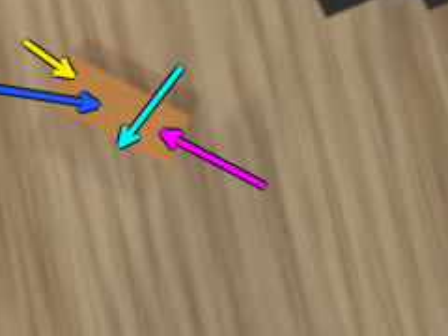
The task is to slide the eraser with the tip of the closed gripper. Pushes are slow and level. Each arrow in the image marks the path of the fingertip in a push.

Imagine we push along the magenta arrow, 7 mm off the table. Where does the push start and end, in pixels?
From (263, 185) to (163, 132)

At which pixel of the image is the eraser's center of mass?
(118, 109)

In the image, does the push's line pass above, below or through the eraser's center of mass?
Through it

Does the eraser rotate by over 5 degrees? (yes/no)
no
